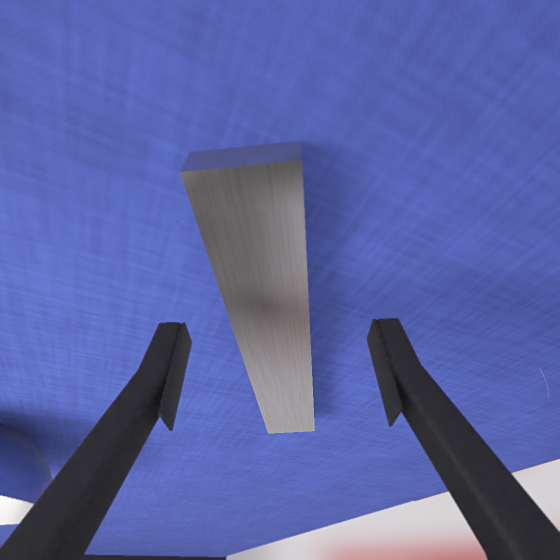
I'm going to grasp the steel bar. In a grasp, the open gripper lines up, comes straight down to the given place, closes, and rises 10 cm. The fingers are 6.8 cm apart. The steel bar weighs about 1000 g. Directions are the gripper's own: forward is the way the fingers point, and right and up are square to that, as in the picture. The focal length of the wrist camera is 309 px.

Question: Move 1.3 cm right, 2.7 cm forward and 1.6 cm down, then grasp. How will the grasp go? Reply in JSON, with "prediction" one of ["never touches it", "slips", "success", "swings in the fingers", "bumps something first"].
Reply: {"prediction": "bumps something first"}

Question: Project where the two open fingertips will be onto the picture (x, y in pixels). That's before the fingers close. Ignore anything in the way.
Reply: (235, 306) and (378, 304)

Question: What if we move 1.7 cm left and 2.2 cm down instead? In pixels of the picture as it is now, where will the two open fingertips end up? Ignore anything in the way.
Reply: (160, 363) and (320, 360)

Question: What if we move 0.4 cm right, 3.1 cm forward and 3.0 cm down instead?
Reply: (220, 317) and (351, 314)
